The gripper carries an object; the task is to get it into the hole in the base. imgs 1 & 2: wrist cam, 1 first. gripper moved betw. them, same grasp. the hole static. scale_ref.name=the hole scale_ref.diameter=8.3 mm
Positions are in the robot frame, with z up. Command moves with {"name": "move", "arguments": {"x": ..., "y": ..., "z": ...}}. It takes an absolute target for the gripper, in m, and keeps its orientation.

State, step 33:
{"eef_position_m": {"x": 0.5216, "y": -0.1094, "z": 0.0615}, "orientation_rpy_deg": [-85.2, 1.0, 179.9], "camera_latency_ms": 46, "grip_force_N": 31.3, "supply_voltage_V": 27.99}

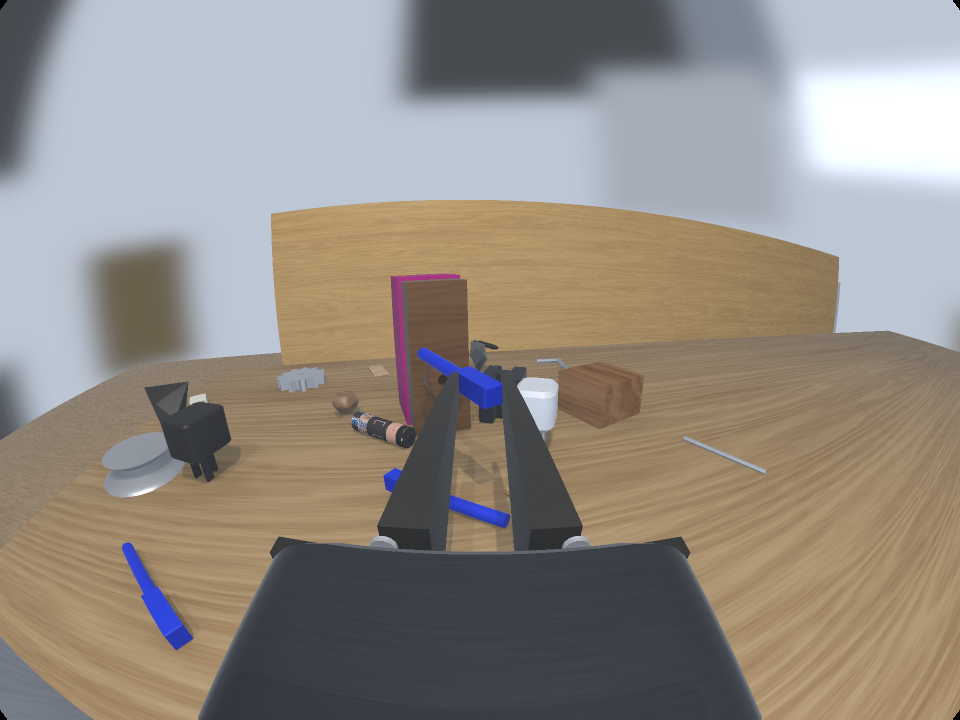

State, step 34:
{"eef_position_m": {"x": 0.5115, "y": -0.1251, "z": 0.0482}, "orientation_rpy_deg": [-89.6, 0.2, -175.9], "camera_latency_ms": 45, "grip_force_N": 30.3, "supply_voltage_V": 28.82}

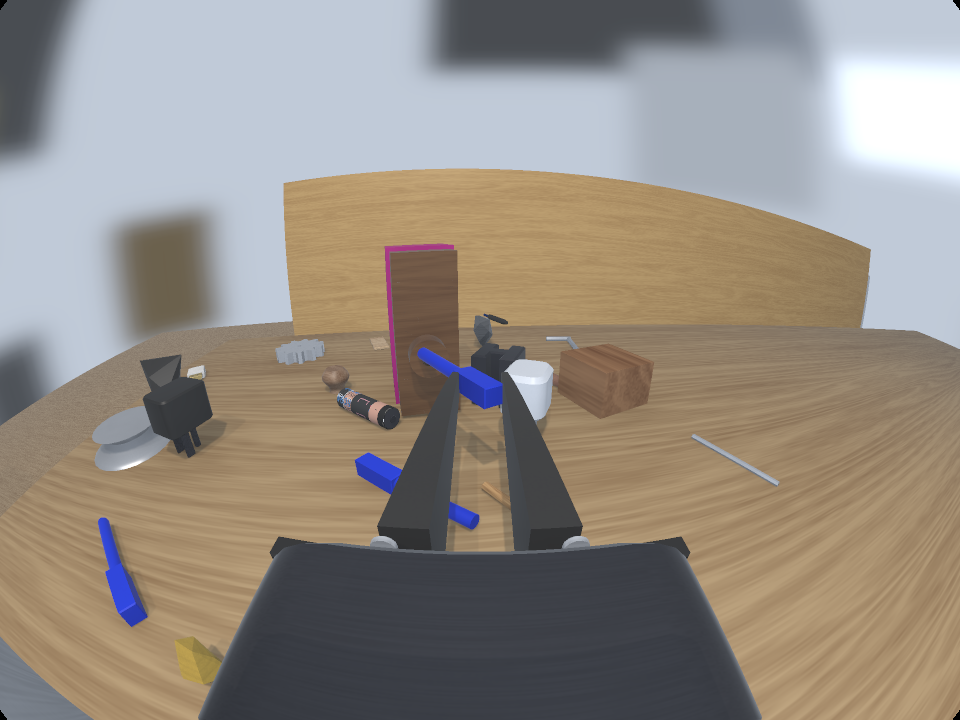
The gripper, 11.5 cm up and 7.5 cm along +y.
{"name": "move", "arguments": {"x": 0.5115, "y": -0.0501, "z": 0.1632}}
